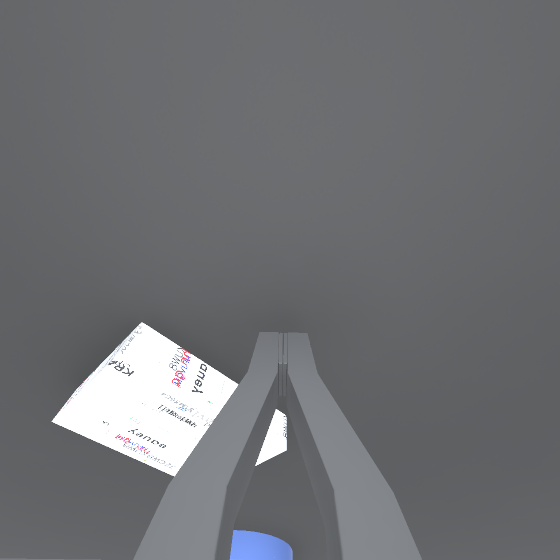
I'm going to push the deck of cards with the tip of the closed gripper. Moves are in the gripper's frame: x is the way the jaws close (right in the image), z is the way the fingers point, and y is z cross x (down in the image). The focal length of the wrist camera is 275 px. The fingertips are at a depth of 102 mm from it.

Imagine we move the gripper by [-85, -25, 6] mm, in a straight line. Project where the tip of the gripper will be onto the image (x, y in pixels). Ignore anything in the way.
[41, 277]

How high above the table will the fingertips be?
7 mm

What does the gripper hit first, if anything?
Nothing

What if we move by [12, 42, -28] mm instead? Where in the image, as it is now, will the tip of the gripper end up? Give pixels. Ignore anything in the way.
[312, 491]
